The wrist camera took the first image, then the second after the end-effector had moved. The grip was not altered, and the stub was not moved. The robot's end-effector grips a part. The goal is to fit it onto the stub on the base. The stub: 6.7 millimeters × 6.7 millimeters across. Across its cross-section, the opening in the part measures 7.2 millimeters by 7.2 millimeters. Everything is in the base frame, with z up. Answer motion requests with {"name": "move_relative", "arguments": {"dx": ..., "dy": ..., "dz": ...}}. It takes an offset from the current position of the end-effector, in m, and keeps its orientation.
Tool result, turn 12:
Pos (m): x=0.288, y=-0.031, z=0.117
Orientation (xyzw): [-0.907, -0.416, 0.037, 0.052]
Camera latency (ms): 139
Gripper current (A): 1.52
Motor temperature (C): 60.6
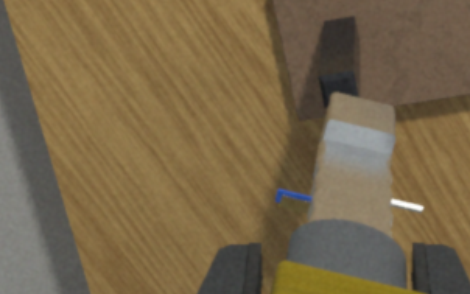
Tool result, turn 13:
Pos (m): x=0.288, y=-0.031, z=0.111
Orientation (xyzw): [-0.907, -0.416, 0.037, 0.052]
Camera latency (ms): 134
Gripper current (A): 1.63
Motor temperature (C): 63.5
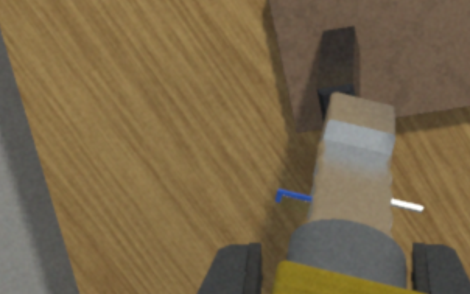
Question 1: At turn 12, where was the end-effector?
x=0.288, y=-0.031, z=0.117
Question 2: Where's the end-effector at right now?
x=0.288, y=-0.031, z=0.111
